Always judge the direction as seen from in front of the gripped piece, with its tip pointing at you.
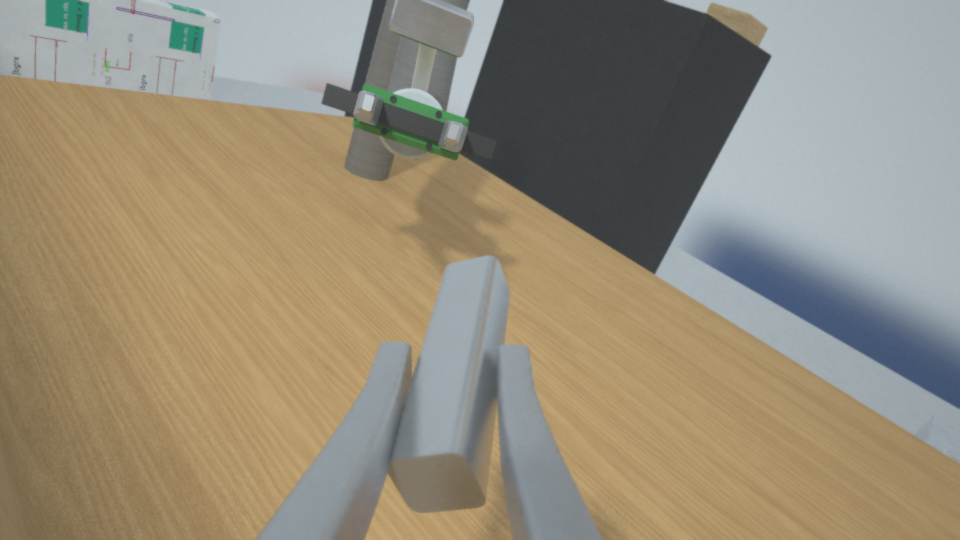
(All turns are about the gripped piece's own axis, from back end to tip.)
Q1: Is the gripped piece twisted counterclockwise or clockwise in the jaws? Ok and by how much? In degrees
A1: Clockwise, 19°

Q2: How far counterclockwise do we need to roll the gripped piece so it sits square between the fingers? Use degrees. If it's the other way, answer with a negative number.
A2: 19
